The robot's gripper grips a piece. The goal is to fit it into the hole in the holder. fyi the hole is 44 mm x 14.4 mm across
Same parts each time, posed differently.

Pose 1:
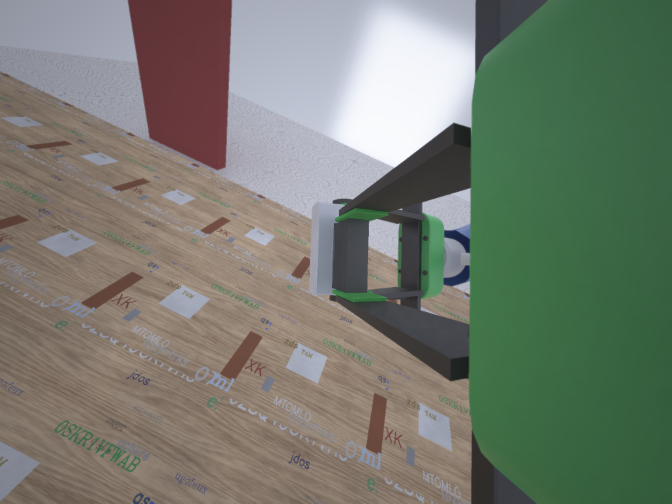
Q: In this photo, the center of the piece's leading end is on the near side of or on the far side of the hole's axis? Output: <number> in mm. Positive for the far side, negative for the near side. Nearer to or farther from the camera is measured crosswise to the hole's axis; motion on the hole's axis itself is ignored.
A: 0

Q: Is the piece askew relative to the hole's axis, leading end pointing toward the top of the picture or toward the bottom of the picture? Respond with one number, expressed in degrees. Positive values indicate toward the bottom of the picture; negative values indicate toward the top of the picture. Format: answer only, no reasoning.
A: 0.0

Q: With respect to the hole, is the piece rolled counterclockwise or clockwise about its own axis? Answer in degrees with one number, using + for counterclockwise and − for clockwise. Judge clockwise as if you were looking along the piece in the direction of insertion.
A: 0.0

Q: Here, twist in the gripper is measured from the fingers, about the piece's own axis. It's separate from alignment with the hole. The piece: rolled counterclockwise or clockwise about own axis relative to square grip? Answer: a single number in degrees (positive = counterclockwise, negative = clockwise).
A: 0.0
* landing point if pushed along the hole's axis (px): (342, 256)

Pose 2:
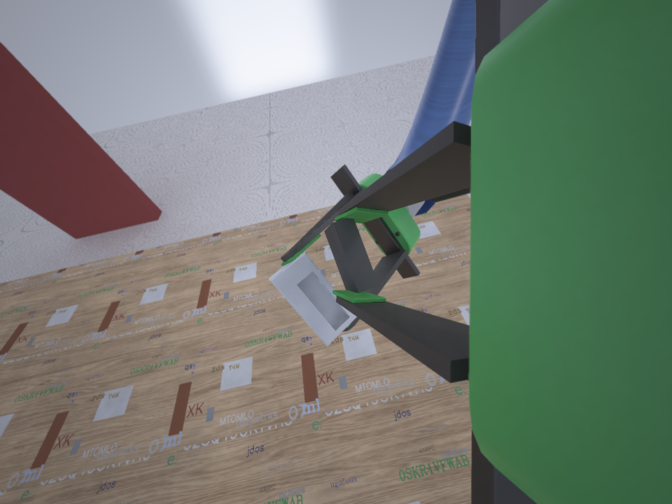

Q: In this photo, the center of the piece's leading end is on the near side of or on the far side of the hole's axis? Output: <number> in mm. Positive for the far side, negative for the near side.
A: 2

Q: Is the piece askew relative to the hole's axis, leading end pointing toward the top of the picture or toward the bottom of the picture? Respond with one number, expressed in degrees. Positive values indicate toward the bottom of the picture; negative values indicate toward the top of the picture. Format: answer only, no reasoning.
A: 4.5

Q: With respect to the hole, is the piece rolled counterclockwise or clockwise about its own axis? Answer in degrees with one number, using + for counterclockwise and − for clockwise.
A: -20.1

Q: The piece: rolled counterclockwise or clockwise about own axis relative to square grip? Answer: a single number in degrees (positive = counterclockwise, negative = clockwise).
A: 21.4
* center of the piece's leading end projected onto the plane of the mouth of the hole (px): (338, 257)

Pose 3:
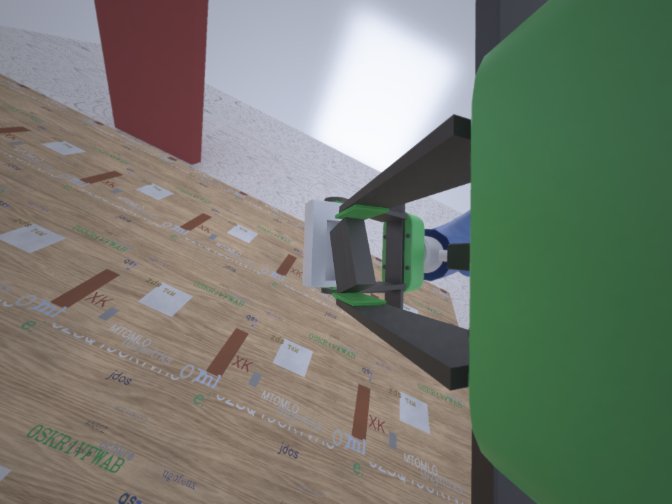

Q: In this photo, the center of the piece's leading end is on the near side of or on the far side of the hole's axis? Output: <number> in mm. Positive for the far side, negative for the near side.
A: -1

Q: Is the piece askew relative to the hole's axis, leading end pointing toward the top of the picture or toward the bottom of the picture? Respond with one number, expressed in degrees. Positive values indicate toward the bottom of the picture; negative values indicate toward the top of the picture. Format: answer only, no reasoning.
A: 20.3

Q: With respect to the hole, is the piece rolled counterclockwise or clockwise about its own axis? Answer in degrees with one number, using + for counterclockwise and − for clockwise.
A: 0.0

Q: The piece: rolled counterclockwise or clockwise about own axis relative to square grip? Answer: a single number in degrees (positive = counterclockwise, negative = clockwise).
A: -0.6
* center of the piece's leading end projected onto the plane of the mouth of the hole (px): (334, 261)

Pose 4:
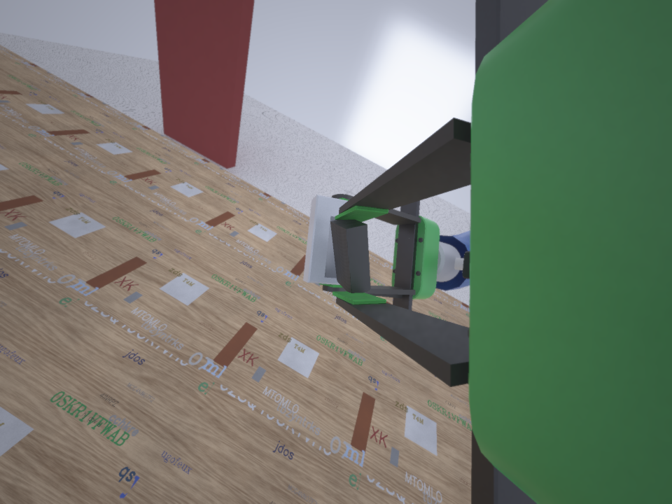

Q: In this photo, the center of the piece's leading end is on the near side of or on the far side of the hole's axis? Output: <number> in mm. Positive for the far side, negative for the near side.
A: 0

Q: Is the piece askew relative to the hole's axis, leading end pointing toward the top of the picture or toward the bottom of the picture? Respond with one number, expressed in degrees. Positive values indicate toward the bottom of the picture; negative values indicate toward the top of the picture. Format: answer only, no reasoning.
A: -19.3

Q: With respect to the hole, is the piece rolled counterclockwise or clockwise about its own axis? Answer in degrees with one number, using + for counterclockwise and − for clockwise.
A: 19.7

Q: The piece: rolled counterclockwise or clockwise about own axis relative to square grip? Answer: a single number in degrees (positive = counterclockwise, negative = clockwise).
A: 16.7
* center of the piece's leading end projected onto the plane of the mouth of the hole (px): (337, 250)
